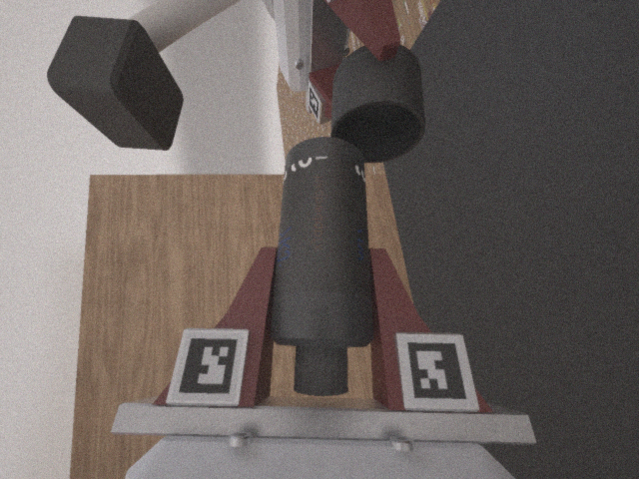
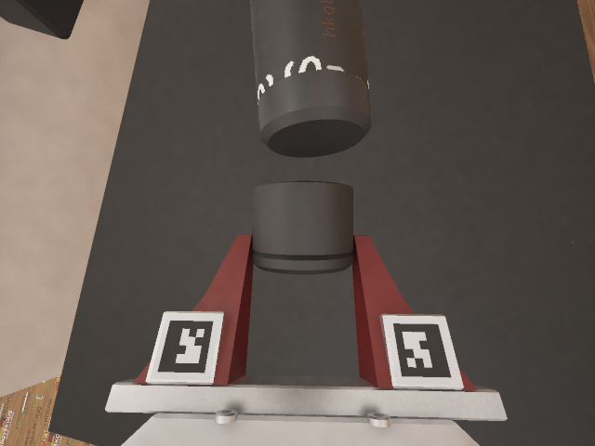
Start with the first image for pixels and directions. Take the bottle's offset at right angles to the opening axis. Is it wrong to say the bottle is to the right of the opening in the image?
Yes
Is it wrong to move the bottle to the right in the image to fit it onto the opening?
No
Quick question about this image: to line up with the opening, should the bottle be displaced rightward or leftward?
It should be displaced rightward.
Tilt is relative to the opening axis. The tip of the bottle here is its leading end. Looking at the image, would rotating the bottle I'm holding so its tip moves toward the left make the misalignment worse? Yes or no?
Yes
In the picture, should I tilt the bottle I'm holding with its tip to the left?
No
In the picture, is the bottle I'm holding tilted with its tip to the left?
Yes
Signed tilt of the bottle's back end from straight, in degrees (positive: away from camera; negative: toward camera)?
-4.3°
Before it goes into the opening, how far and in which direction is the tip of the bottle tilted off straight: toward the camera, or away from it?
4.3° away from the camera
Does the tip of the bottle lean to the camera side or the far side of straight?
It leans to the far side, by 4.3°.
